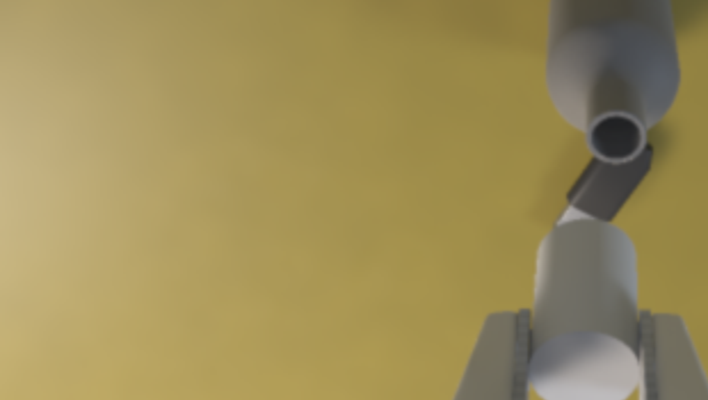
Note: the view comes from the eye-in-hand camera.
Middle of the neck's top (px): (616, 137)
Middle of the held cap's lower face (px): (587, 257)
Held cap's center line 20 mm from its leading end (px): (585, 330)
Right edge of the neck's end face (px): (646, 137)
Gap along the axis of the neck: 56.2 mm
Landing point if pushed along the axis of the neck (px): (585, 102)
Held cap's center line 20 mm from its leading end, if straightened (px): (587, 330)
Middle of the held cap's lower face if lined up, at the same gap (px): (623, 295)

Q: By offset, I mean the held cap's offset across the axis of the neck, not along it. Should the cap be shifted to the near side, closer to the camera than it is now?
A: No

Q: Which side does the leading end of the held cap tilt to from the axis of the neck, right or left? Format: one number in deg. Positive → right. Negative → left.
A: 1.2
